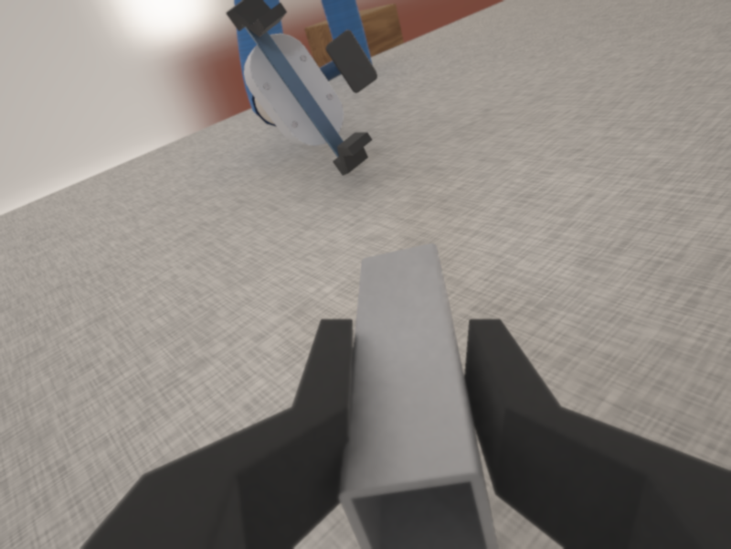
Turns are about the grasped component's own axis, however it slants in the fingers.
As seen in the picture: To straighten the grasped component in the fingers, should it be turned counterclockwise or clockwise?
clockwise

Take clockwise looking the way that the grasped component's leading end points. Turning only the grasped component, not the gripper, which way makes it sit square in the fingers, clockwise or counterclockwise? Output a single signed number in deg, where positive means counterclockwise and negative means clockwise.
-15
